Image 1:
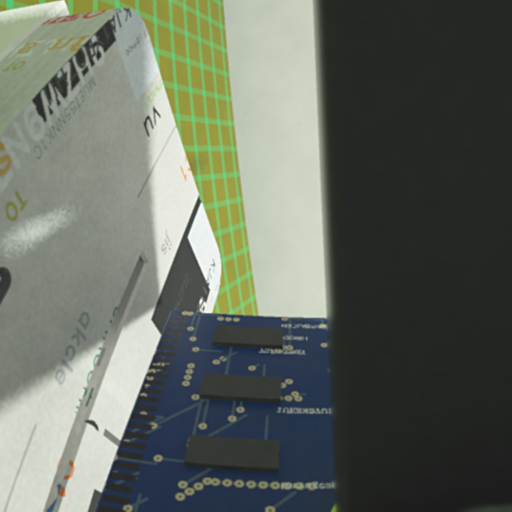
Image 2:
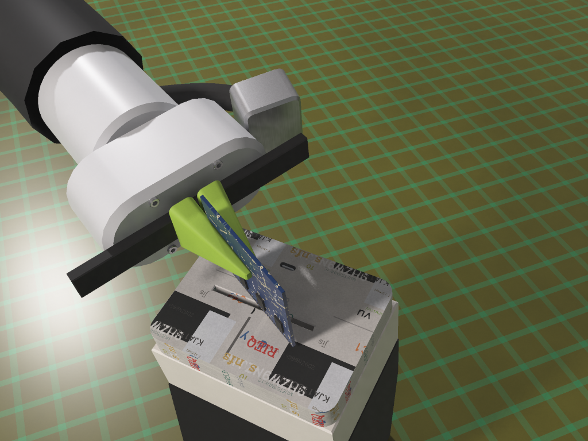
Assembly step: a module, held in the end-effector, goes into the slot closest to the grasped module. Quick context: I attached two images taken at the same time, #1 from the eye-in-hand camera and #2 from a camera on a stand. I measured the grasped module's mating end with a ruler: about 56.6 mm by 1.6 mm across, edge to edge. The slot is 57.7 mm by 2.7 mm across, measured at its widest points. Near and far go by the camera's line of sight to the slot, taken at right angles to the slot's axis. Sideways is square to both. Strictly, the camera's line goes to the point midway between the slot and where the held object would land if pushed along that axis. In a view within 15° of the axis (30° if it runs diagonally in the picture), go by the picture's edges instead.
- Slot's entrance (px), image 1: (89, 399)
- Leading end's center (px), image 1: (133, 411)
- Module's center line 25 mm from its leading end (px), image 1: (297, 424)
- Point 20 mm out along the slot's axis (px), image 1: (207, 423)
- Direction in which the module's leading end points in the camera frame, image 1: [-1.00, -0.04, -0.06]
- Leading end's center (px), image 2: (258, 303)
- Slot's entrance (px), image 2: (262, 307)
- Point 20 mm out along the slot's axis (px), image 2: (256, 285)
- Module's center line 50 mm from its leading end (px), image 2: (246, 260)
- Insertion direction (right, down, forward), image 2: [0.10, 0.63, 0.77]
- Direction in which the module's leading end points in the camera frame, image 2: [0.06, 0.47, 0.88]
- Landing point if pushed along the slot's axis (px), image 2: (260, 310)
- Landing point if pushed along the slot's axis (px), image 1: (95, 402)
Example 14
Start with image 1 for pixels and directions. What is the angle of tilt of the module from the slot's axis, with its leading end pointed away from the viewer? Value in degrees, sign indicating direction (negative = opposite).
-11
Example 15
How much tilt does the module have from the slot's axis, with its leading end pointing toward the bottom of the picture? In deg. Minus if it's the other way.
4
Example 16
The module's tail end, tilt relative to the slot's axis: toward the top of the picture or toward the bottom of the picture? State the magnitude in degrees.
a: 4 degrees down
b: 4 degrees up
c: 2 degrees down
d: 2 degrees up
b
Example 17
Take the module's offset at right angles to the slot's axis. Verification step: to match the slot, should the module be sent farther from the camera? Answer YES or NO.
NO
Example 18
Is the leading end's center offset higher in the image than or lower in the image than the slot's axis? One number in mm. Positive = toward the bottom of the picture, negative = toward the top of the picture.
0.2
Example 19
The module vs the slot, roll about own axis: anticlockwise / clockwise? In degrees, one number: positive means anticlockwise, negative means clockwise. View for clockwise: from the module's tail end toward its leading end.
-25
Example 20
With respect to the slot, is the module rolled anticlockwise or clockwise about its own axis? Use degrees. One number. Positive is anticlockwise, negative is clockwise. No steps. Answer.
-25
